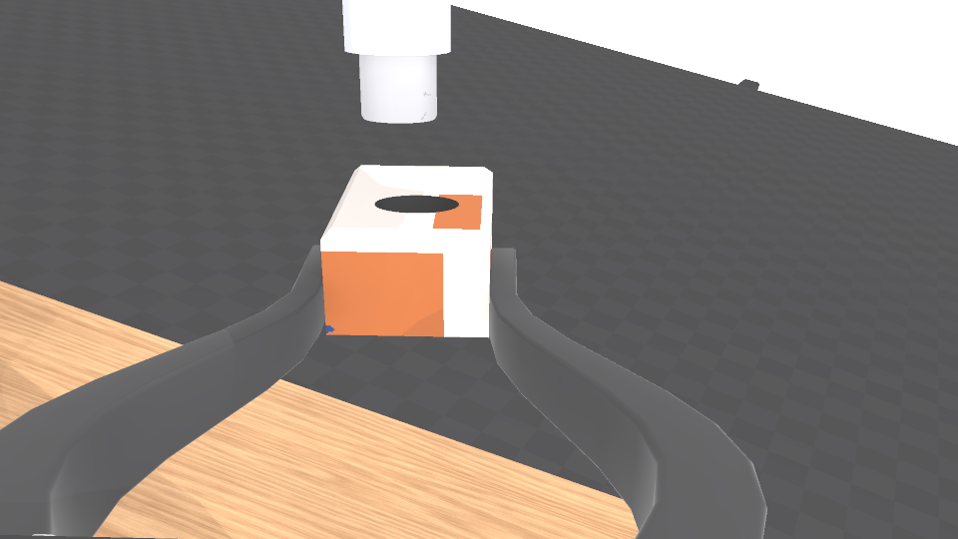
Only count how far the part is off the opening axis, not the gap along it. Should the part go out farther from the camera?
No
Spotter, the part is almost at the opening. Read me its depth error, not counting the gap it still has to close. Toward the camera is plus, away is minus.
-2.8 mm
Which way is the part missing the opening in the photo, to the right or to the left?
It's missing it to the left.
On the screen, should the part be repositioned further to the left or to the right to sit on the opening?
It should be repositioned further to the right.
